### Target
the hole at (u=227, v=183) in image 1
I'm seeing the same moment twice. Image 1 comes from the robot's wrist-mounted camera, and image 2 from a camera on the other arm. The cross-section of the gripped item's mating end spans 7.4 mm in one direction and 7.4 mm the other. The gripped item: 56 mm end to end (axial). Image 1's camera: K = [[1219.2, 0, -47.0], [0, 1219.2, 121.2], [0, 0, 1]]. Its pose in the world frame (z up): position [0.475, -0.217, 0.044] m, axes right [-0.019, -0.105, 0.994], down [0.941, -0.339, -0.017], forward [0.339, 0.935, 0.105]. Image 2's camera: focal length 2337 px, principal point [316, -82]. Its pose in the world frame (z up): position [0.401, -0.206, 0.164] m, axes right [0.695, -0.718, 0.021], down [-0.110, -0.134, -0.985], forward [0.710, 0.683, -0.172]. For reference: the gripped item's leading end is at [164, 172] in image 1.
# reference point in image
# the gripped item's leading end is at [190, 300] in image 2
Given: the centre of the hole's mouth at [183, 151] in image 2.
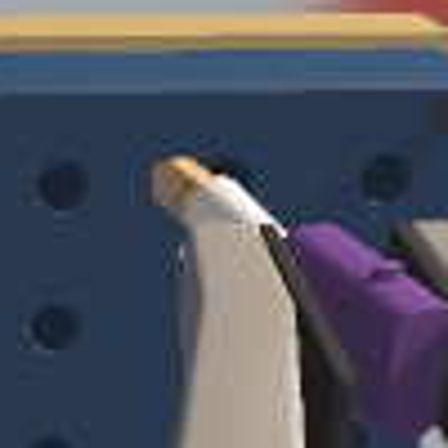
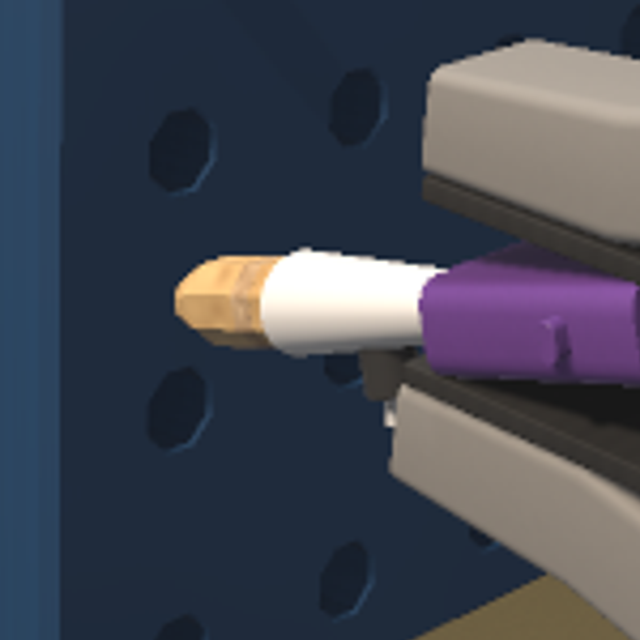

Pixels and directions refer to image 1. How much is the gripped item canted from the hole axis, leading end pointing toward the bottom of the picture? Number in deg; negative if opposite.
-1
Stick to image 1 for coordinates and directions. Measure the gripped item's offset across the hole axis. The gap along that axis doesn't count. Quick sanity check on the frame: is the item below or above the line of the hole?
Above
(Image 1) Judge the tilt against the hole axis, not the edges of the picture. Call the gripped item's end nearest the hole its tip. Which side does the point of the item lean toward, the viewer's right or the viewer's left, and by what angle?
The viewer's left, 13°
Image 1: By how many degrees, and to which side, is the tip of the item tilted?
13° to the left
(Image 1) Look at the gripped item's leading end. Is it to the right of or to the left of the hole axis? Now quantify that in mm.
Left, 11.8 mm
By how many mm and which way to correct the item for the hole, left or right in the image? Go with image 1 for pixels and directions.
11.8 mm right
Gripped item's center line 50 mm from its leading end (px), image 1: [383, 347]
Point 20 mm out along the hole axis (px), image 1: [273, 240]
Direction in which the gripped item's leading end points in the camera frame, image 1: [-0.33, -0.34, 0.88]
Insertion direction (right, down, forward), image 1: [-0.10, -0.34, 0.94]
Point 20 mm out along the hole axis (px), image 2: [338, 197]
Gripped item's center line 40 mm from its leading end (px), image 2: [532, 308]
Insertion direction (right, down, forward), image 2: [-0.72, -0.13, 0.68]
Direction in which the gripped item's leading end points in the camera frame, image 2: [-0.72, 0.10, 0.69]
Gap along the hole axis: 6.1 mm
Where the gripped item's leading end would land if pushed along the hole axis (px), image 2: [145, 284]
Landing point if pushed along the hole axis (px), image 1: [153, 157]
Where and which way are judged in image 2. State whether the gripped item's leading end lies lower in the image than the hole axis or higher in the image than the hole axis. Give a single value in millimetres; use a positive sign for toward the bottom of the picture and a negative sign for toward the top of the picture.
12.7
